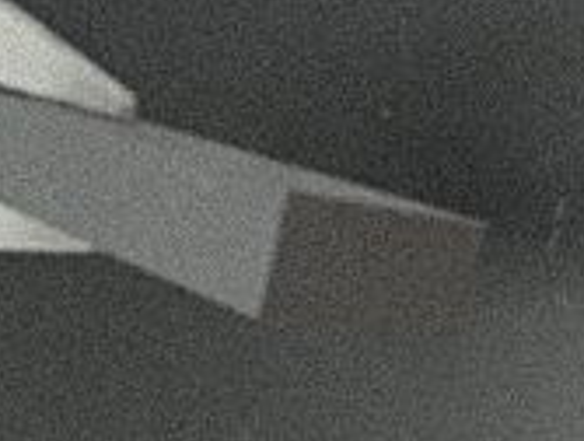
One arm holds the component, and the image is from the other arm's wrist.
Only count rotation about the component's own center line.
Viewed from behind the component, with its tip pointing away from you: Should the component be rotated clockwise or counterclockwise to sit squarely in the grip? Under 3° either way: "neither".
neither

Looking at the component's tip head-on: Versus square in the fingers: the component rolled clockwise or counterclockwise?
clockwise

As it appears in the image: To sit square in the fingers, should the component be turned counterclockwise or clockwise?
counterclockwise
